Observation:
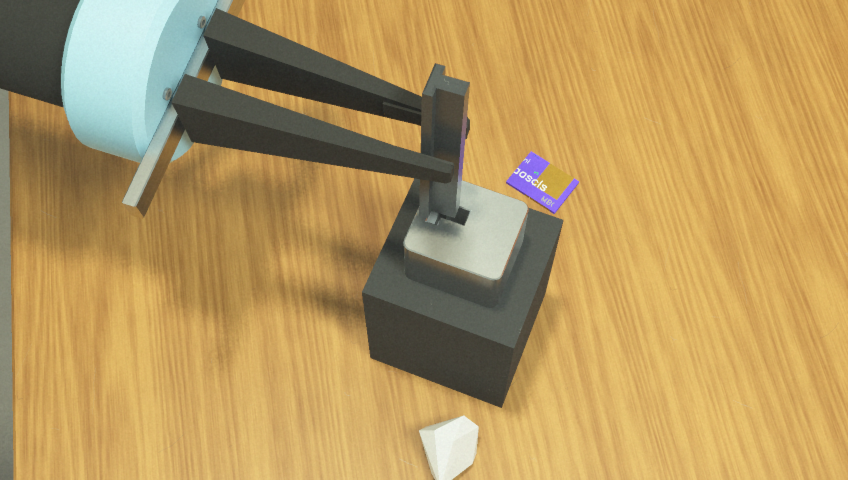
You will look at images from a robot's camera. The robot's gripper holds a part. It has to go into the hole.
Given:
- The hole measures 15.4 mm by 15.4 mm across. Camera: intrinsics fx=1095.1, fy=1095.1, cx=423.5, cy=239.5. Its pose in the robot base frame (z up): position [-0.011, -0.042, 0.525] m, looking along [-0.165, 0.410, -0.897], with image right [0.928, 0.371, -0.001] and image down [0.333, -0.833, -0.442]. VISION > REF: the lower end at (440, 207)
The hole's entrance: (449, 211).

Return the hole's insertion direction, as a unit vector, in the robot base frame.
[0.00, 0.00, -1.00]
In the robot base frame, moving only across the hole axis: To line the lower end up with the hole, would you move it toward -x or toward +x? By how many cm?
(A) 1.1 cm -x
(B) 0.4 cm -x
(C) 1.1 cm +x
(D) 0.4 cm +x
D
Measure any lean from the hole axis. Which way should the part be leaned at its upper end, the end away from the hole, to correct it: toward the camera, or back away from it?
Toward the camera
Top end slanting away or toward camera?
away
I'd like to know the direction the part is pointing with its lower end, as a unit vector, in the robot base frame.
[0.01, -0.06, -1.00]
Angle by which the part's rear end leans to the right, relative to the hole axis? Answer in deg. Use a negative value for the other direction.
1
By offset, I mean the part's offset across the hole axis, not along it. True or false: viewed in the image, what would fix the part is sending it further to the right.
True
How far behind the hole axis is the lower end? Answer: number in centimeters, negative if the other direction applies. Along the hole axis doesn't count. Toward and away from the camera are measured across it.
0.1
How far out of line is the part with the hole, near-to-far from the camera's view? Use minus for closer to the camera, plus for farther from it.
+1 mm
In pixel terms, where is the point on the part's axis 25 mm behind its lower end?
(442, 175)
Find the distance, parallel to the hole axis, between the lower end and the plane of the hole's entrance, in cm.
0.1 cm
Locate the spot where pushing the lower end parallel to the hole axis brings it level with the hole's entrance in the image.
(440, 208)
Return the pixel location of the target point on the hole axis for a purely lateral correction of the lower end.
(449, 211)
